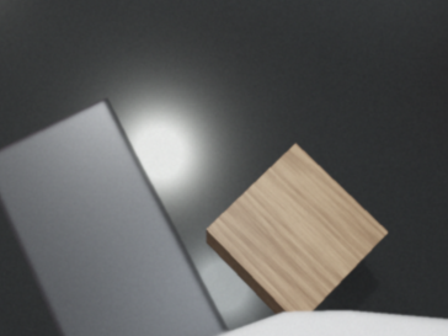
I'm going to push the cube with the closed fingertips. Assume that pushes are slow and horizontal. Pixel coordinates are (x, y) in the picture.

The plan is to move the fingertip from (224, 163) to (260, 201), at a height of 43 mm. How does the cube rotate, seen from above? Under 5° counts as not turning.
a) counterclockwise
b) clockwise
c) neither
c
